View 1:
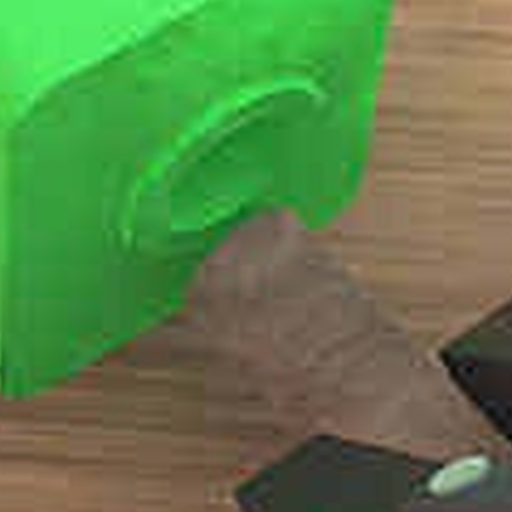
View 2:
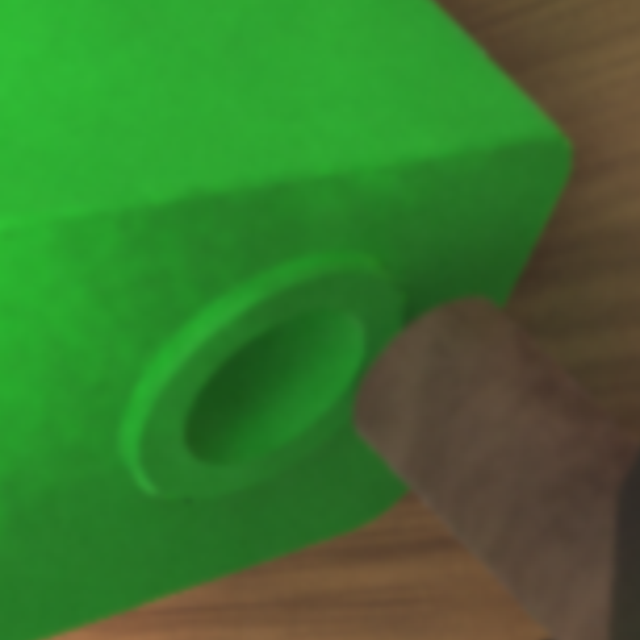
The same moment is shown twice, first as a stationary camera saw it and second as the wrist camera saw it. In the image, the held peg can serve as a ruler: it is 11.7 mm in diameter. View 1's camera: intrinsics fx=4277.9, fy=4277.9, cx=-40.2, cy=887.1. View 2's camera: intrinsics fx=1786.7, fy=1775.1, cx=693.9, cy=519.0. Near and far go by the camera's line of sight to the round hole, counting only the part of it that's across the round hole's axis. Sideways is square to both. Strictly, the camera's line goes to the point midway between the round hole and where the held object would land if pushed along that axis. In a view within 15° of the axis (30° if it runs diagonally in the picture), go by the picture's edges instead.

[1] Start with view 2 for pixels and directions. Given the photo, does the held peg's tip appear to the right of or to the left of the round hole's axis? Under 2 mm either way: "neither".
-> Right
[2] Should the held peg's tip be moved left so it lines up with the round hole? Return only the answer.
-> Yes
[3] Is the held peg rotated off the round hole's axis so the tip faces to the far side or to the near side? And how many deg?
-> Far side, 2 degrees
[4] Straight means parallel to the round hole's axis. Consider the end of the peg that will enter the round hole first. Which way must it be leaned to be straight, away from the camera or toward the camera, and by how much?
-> Toward the camera, 2°
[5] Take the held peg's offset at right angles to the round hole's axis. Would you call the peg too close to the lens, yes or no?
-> No
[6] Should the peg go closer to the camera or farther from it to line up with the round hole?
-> Closer
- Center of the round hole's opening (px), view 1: [229, 174]
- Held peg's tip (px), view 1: [240, 260]
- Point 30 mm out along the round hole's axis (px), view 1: [457, 453]
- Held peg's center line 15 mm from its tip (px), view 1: [359, 389]
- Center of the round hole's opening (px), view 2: [276, 389]
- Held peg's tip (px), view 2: [430, 371]
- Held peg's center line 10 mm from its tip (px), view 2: [533, 476]
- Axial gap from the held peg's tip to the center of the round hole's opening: 2.0 mm
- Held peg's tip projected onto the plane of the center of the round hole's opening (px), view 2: [410, 349]
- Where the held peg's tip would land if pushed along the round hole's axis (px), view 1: [225, 242]
